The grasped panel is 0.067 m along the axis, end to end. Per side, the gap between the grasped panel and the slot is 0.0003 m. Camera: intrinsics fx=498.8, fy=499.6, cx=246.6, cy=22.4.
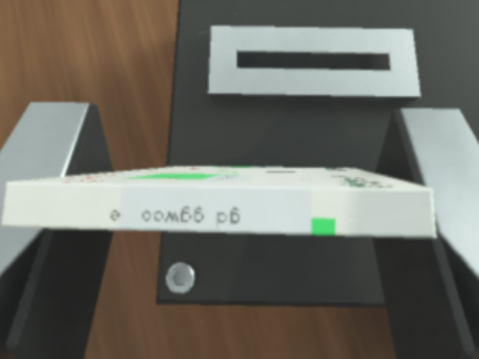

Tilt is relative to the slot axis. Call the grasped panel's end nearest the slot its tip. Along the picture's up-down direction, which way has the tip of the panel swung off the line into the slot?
Upward
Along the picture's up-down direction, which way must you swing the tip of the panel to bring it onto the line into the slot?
Downward
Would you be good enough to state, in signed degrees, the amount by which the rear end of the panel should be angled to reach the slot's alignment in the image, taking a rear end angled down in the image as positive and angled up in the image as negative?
-8°
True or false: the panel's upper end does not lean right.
true
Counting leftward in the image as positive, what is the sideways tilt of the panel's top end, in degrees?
7°
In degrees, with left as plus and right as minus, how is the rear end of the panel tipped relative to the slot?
+7°
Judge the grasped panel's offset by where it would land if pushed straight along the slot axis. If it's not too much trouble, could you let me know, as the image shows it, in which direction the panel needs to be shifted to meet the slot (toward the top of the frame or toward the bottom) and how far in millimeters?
Toward the top of the frame, 28.8 mm
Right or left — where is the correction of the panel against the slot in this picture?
Right
